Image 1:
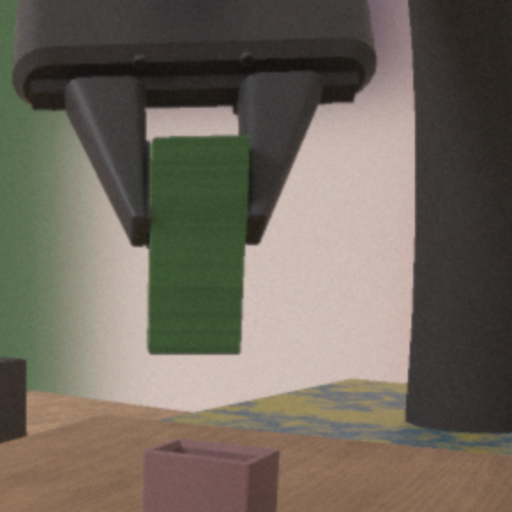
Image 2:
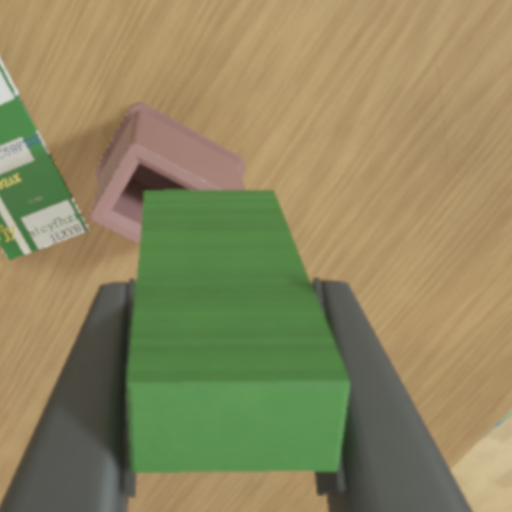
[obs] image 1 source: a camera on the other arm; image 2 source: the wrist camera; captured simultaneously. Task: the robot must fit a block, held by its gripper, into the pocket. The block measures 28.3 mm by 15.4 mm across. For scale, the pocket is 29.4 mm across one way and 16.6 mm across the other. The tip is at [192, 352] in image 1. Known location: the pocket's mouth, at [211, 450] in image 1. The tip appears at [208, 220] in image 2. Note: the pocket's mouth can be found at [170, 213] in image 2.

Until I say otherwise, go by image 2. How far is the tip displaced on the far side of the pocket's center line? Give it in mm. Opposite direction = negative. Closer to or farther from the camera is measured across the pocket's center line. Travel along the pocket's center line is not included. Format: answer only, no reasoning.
-13

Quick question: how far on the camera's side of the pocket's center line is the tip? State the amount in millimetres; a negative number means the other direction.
13

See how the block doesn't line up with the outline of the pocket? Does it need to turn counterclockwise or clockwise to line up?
clockwise

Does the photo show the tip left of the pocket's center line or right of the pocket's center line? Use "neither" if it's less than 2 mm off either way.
Right

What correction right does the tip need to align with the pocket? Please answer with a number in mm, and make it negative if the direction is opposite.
-9

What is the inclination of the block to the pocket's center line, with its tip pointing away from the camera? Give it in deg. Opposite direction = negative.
0.0

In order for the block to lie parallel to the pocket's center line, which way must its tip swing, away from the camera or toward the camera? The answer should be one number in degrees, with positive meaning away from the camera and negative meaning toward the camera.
0.0
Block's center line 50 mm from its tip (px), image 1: [197, 188]
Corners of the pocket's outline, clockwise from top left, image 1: [160, 449], [182, 441], [262, 450], [242, 459]
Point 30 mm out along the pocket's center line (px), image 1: [214, 361]
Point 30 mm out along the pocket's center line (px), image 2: [170, 265]
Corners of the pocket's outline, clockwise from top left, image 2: [138, 164], [230, 213], [200, 258], [110, 213]
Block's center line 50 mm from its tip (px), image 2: [227, 362]
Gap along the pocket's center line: 35 mm
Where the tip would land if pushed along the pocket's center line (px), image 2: [201, 166]
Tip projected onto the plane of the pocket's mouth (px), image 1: [189, 458]

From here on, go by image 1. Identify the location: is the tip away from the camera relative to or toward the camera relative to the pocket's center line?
Toward
